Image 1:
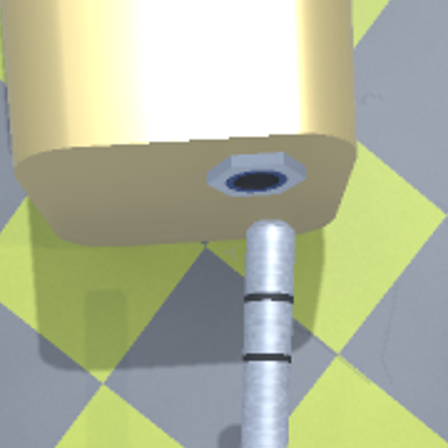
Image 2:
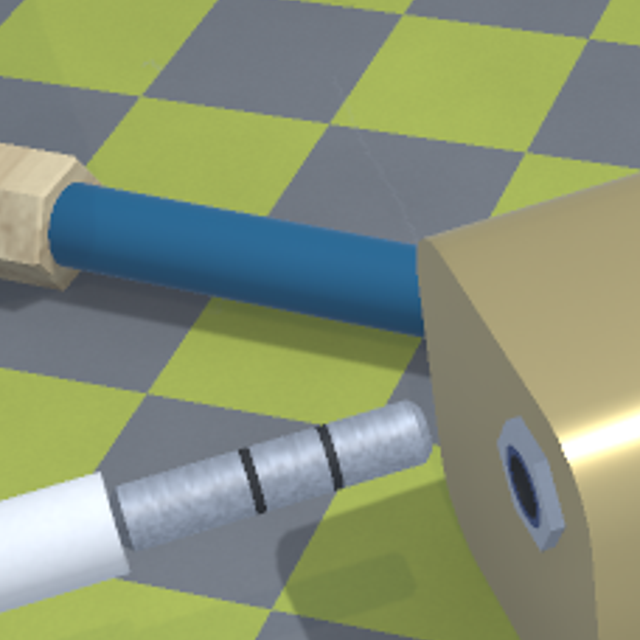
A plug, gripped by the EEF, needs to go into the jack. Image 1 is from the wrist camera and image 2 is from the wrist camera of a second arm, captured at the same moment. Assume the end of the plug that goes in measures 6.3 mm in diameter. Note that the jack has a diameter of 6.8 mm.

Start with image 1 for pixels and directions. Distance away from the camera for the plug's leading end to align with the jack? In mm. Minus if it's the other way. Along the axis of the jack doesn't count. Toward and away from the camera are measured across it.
13.0

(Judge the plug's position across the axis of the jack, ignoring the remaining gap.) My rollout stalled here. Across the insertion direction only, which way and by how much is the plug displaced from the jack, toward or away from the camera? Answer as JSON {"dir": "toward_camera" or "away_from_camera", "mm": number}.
{"dir": "toward_camera", "mm": 13.0}

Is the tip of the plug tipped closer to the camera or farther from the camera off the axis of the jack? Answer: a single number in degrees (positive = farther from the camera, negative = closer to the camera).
-2

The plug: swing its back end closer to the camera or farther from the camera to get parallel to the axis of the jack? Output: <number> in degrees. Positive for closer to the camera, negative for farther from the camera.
2

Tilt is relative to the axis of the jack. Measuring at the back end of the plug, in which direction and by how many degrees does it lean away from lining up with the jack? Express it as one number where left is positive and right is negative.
+5°

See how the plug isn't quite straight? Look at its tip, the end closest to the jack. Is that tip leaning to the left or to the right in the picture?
Right

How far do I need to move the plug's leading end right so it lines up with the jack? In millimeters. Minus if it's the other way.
-1.7

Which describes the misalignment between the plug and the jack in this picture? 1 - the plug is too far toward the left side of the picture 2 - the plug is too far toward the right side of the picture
2
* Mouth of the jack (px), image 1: x=256, y=181
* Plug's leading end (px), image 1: x=271, y=224
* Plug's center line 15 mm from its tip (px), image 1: x=267, y=344
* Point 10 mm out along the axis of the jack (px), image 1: x=260, y=254
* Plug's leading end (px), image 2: x=425, y=428
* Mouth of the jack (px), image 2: x=523, y=486
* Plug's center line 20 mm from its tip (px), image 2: x=220, y=490
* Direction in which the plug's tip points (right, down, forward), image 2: [0.93, -0.28, 0.23]
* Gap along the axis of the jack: 9.6 mm
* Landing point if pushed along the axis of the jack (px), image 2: x=518, y=397
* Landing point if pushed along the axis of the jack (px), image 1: x=267, y=145
